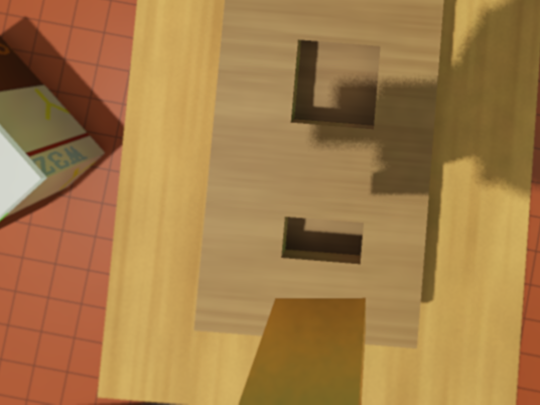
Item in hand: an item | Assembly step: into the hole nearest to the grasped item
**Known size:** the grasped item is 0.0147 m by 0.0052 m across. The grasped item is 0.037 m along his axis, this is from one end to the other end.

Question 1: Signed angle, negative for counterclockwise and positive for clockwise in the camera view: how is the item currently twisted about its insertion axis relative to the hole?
-5°
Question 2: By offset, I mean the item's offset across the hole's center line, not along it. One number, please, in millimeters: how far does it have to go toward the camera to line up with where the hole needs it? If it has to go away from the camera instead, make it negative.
-7.0 mm
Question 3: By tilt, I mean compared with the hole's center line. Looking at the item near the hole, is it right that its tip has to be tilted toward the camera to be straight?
No
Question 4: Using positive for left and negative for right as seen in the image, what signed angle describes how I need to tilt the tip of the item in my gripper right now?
-2°
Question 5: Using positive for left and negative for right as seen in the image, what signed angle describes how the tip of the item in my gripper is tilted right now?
2°
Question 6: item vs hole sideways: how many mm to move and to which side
3.4 mm, left
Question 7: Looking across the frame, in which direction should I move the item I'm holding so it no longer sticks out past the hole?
To the left.
